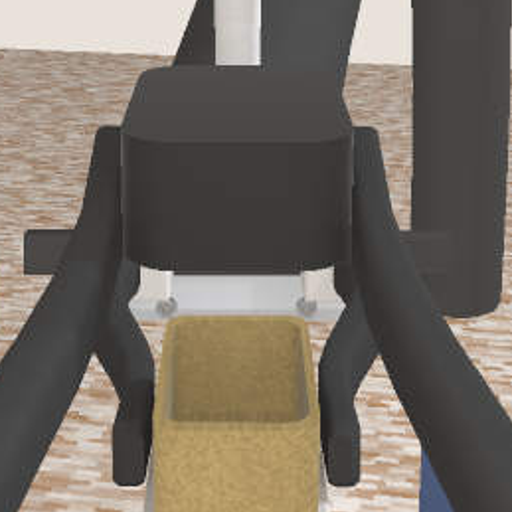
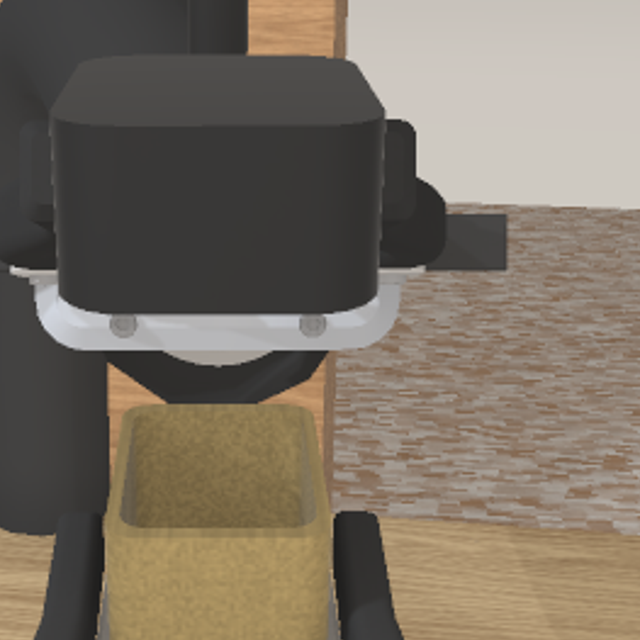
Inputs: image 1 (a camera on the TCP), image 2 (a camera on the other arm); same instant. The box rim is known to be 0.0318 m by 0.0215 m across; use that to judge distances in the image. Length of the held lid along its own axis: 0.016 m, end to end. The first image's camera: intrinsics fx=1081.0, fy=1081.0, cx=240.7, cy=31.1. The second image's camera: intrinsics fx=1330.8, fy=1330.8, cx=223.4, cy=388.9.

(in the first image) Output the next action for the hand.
It's lined up and straight, so push it straight on.
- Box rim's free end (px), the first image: [236, 366]
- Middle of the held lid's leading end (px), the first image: [236, 212]
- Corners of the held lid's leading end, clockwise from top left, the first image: [144, 166], [329, 167], [356, 272], [117, 272]
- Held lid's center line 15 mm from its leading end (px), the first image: [237, 105]
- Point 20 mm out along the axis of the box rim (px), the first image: [237, 232]
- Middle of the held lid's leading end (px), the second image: [218, 251]
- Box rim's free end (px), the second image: [218, 464]
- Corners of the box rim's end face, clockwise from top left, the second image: [124, 404], [311, 404], [334, 537], [102, 538]
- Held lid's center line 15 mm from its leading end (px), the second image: [217, 96]
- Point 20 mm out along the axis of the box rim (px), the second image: [217, 279]
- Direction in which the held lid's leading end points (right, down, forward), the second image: [0.00, 0.93, 0.38]
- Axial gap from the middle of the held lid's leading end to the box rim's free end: 22.8 mm
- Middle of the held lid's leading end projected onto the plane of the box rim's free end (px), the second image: [218, 463]
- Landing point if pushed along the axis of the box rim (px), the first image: [236, 367]
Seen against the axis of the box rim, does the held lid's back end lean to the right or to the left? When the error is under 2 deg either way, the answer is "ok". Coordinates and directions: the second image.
ok
